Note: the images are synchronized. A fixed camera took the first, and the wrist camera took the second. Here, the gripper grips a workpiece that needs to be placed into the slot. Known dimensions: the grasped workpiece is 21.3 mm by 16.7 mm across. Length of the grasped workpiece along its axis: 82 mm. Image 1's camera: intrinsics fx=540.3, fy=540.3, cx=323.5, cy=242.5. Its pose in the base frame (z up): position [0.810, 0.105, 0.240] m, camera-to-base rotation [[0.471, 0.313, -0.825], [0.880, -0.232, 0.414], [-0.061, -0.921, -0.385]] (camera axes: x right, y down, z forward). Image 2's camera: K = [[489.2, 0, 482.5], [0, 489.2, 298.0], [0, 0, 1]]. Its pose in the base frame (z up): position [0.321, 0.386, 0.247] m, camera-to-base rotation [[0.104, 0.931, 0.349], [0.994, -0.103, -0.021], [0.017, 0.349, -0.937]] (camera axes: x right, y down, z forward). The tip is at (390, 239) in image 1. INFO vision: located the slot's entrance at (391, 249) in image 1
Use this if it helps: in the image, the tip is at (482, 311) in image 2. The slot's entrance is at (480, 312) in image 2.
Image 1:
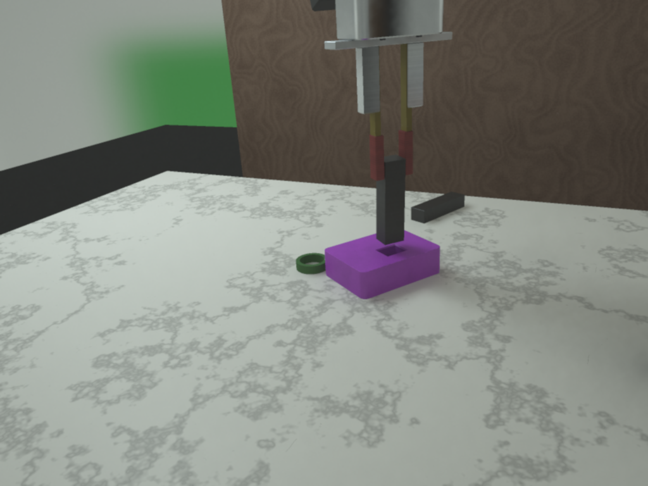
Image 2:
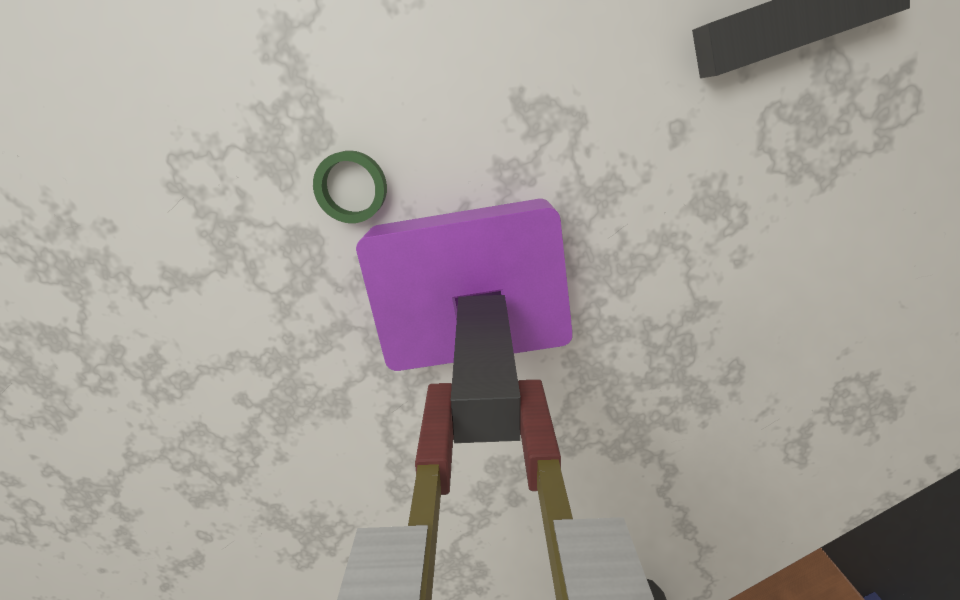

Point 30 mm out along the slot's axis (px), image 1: (391, 221)
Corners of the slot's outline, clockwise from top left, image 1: (376, 250), (395, 244), (406, 249), (388, 255)
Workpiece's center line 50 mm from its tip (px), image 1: (390, 191)
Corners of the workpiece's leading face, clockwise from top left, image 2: (458, 296), (504, 294), (505, 327), (460, 328)
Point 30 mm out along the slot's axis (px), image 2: (481, 338)
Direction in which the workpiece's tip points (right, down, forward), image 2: [-0.02, -0.39, 0.92]
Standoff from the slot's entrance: 9.0 mm
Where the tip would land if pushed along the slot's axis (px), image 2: (482, 304)
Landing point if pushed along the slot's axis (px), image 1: (390, 248)
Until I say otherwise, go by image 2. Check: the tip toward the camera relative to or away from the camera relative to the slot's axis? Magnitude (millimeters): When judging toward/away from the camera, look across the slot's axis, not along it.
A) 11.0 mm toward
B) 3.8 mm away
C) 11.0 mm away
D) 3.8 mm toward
D
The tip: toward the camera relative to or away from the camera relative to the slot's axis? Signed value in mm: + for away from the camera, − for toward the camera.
-3.8
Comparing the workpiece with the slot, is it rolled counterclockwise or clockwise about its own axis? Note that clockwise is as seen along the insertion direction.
Clockwise
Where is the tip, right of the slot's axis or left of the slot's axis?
Right
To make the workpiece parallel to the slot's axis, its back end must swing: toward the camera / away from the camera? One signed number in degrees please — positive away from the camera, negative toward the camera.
-2.6
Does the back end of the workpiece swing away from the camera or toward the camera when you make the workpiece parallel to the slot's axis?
Toward
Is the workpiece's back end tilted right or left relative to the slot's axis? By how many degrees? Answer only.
0.0°
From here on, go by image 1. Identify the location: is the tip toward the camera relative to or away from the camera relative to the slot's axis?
Away
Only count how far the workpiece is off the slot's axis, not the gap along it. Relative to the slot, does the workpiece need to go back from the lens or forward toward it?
Forward toward the lens, 3.7 mm.
